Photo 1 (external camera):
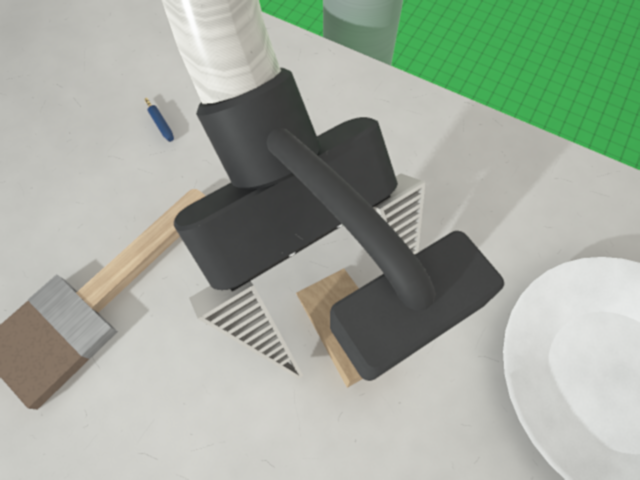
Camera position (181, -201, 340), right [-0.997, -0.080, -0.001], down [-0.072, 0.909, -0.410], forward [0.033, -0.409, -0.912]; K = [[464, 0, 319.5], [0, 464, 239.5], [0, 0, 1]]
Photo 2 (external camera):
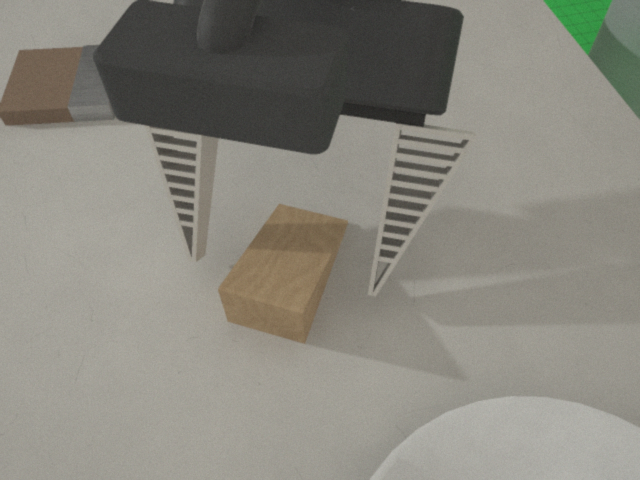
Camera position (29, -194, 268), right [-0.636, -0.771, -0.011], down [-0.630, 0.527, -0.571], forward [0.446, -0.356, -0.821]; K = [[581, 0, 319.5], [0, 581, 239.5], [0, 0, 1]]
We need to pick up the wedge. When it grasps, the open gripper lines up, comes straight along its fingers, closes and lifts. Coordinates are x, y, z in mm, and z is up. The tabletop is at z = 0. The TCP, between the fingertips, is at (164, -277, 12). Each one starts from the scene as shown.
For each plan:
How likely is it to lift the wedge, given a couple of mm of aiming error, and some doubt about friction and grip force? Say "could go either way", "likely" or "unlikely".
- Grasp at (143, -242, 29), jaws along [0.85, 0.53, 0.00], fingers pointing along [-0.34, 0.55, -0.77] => could go either way
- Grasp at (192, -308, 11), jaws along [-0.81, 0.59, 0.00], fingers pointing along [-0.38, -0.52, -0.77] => unlikely
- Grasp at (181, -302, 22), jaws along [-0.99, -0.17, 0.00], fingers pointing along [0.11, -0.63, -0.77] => unlikely
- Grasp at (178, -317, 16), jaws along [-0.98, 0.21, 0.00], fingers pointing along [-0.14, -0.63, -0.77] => unlikely
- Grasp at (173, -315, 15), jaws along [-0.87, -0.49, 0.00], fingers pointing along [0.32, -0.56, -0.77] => unlikely
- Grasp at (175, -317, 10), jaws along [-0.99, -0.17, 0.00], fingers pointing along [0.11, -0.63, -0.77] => unlikely
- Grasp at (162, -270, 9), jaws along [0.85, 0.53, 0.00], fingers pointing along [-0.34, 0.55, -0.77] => likely
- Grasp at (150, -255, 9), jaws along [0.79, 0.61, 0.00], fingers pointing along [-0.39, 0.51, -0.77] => likely
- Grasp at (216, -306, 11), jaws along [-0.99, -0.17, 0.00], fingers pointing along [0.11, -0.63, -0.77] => unlikely
